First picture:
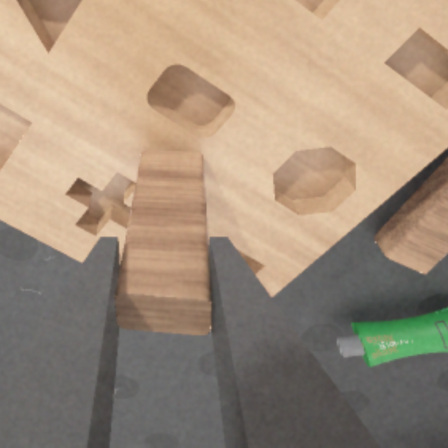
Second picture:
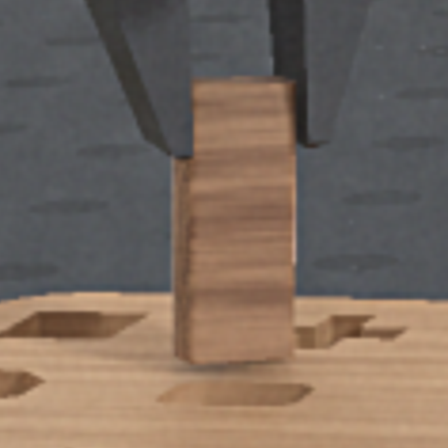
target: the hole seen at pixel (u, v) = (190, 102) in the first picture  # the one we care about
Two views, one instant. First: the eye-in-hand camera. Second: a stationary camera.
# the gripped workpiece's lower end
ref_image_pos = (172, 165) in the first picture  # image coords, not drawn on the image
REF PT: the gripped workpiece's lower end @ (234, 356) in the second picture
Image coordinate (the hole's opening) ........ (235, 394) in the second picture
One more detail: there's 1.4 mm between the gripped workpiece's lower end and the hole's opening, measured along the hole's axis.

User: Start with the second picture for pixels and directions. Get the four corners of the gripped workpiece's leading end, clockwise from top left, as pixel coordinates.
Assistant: (170, 353), (279, 348), (297, 359), (187, 364)
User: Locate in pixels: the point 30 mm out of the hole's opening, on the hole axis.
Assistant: (225, 205)
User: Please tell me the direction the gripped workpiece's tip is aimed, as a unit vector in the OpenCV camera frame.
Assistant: [-0.03, 0.99, 0.15]
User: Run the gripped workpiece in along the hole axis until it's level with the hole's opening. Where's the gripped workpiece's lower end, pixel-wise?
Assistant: (234, 365)
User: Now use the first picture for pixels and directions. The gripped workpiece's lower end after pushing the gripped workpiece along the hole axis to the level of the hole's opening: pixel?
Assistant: (171, 162)
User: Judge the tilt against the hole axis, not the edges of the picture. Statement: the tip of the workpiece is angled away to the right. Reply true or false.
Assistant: true
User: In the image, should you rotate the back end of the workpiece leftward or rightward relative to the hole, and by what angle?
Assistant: Rightward, 4°
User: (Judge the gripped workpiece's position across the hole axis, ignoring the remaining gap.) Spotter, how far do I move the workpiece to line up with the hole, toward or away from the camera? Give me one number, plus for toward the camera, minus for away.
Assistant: +19.1 mm
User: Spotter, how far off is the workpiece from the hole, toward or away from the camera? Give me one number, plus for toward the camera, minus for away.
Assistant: -19.1 mm
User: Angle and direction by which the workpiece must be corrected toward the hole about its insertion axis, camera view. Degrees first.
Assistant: 36° clockwise
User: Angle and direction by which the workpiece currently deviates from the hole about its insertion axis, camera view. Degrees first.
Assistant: 36° counterclockwise
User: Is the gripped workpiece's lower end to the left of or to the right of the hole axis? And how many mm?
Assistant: left, 6.9 mm
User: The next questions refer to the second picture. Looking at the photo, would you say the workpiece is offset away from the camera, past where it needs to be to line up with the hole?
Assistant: Yes
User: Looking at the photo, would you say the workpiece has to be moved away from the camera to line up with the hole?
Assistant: No
